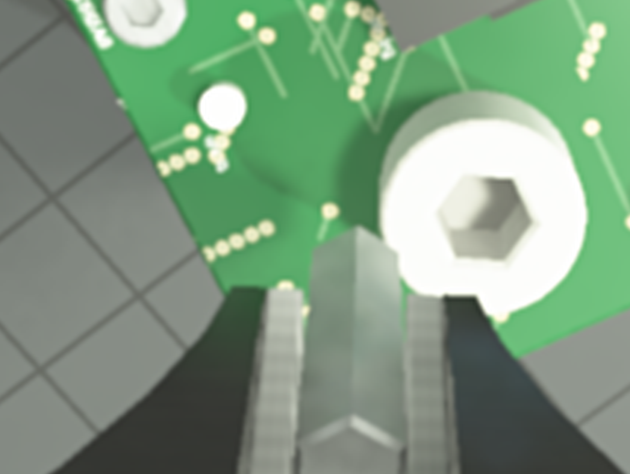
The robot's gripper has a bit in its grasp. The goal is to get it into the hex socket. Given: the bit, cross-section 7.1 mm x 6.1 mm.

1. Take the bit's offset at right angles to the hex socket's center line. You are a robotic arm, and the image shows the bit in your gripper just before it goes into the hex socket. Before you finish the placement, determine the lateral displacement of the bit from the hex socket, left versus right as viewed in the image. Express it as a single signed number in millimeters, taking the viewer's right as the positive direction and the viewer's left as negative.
-9.6 mm

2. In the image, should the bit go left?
No
